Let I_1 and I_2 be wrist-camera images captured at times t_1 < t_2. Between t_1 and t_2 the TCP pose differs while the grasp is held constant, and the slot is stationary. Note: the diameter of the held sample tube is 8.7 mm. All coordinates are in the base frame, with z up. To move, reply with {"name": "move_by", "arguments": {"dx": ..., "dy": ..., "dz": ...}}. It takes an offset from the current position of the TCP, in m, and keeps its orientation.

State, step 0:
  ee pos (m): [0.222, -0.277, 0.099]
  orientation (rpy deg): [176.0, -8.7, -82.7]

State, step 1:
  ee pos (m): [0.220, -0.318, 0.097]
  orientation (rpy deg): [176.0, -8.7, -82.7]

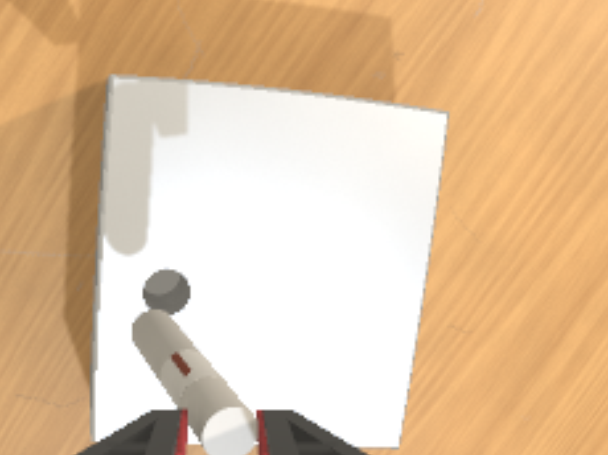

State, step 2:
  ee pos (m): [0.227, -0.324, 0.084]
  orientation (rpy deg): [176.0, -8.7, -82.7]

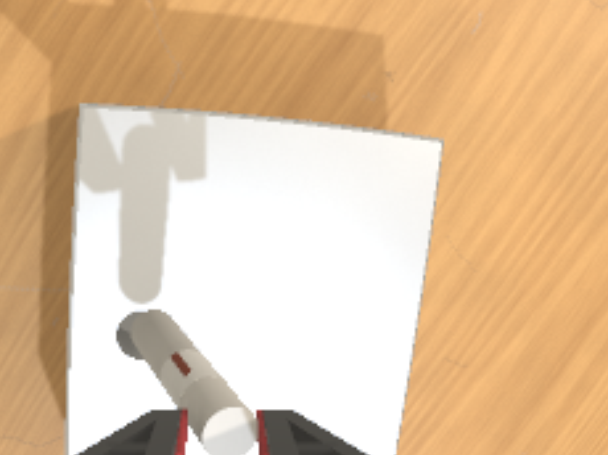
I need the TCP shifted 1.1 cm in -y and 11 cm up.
{"name": "move_by", "arguments": {"dx": 0.000, "dy": -0.011, "dz": 0.110}}
